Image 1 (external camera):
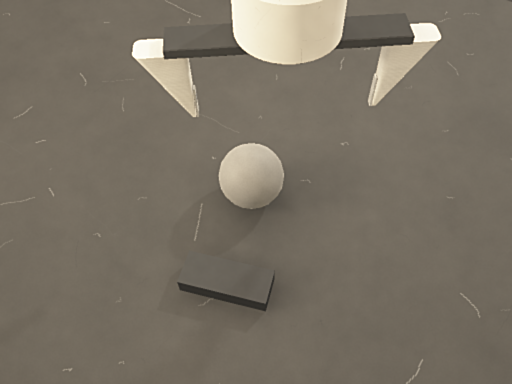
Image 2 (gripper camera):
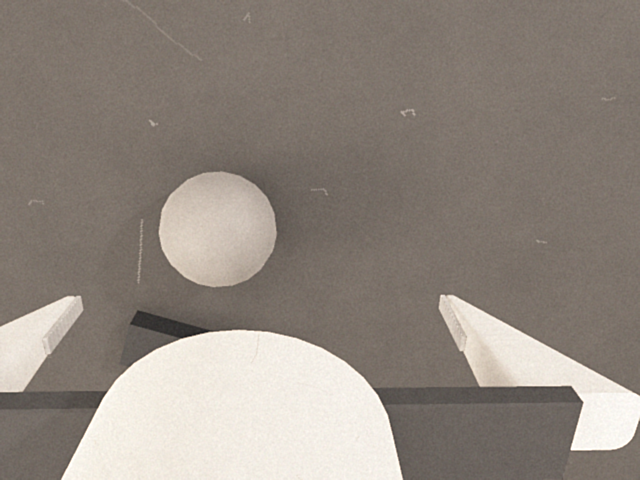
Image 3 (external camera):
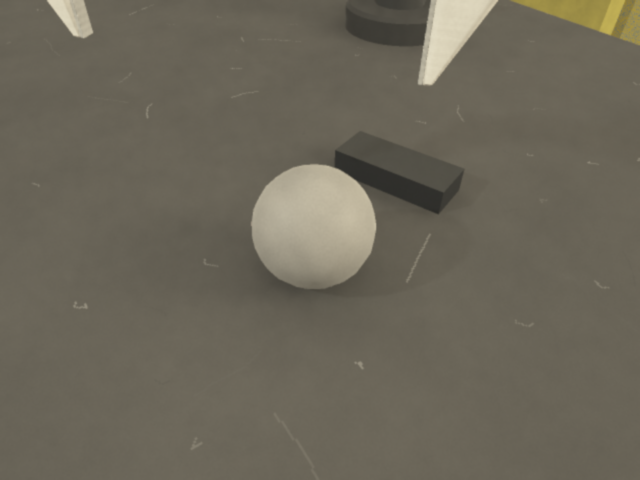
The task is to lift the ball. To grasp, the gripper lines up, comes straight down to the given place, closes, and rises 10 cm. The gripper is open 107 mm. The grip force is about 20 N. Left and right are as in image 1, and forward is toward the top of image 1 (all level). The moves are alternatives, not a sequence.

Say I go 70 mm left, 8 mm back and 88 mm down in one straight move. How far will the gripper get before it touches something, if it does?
About 83 mm

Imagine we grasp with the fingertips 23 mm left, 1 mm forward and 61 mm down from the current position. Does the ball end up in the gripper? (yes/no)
yes

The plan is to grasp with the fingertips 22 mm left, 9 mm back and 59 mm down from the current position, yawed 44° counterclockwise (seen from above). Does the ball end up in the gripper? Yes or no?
Yes
